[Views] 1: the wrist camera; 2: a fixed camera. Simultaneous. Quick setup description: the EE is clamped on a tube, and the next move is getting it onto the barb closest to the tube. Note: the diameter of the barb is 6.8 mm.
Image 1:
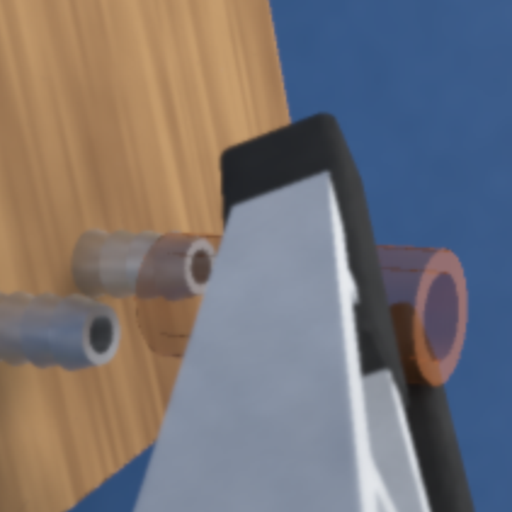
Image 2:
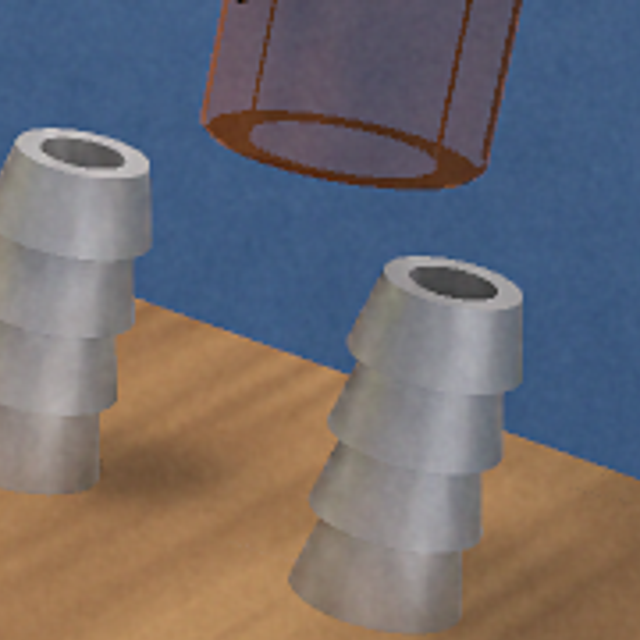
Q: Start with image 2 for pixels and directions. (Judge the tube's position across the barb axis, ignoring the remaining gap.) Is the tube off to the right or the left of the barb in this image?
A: The left
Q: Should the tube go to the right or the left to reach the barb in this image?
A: The right
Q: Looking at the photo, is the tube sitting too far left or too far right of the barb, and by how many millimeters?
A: Too far left, 5.2 mm
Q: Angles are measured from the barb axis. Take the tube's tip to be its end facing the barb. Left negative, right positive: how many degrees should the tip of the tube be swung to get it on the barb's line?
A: -2°
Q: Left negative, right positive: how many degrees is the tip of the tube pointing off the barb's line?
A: 2°
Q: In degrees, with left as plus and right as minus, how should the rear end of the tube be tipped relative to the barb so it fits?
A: -2°
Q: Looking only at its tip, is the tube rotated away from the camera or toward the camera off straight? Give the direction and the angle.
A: Toward the camera, 4°
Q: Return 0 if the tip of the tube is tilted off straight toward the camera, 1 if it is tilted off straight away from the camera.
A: 0
